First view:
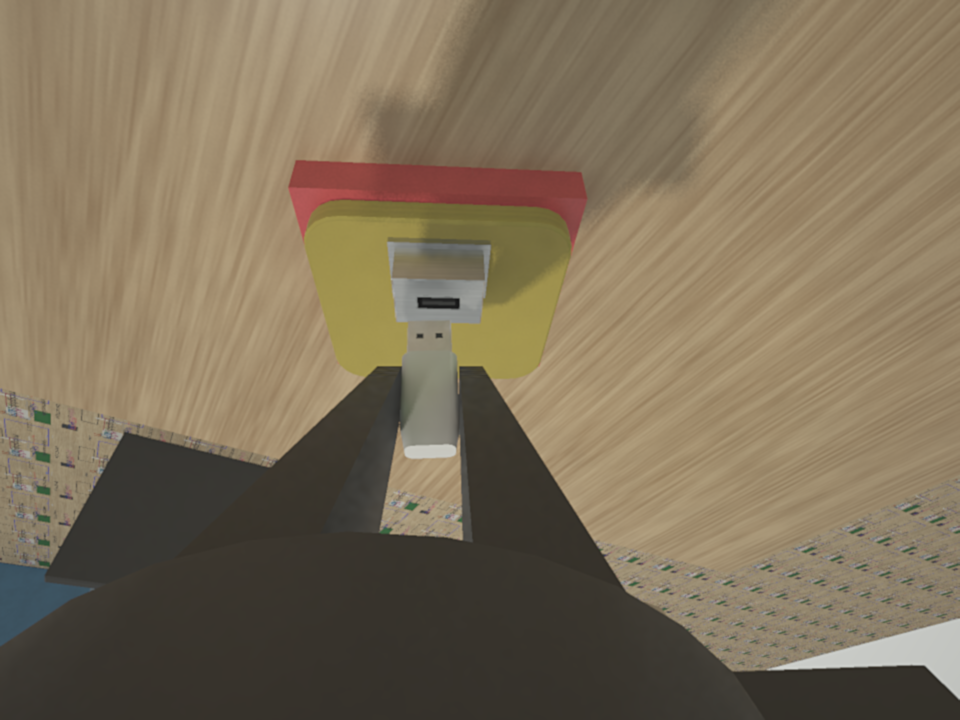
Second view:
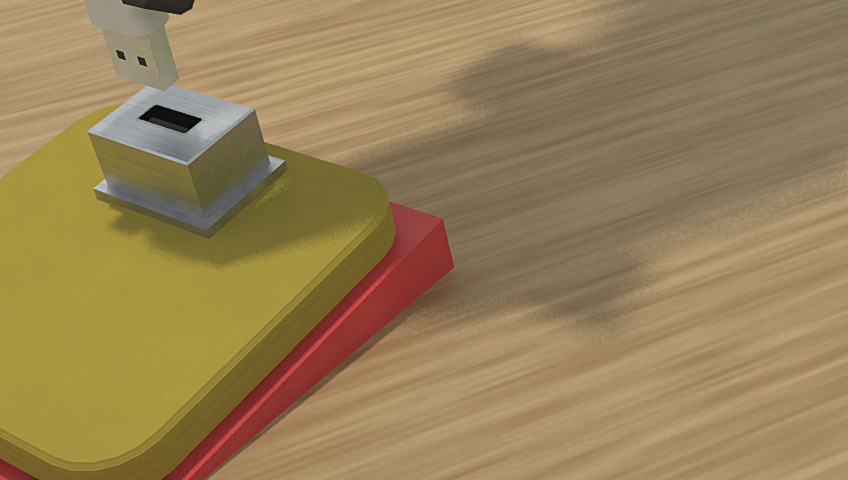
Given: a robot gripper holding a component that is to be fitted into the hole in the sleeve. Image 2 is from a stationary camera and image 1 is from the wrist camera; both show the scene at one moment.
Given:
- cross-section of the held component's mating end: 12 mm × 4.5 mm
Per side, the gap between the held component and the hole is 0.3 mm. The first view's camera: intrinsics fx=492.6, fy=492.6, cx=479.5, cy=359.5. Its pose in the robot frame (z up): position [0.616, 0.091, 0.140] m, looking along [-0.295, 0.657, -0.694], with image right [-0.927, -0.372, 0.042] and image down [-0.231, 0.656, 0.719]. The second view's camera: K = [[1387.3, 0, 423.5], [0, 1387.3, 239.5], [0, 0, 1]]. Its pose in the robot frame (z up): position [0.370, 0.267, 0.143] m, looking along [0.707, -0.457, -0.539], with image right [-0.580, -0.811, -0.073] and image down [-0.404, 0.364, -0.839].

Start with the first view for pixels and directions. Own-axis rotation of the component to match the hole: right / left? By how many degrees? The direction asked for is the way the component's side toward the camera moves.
Right, 1°
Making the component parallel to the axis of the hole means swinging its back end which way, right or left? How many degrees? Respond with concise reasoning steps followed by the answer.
Tip at (429, 325)
30 mm back along its center line: (430, 417)
If it were straight, that would be at (426, 418)
The difference has a component of 3.8 px right
At about 4.05 px/mm, that's 3.8 / 4.05 = 0.9 mm
Its back end leans asin(0.9 / 30) = 2° that way, so its tip points left
Answer: Left, 2°
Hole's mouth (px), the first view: (438, 303)
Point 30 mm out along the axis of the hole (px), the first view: (436, 389)
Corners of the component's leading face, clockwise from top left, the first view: (407, 320), (450, 319), (450, 329), (408, 330)
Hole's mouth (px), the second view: (170, 118)
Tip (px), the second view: (148, 78)
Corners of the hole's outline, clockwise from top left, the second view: (137, 118), (155, 104), (203, 119), (185, 134)
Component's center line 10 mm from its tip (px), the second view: (133, 31)
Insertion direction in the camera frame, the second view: [0.16, 0.76, 0.63]
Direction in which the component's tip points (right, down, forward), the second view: [0.13, 0.76, 0.64]
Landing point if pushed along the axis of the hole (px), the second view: (160, 116)
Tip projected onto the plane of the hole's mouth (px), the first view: (430, 303)
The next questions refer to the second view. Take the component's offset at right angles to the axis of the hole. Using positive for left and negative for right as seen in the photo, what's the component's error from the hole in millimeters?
+1.4 mm
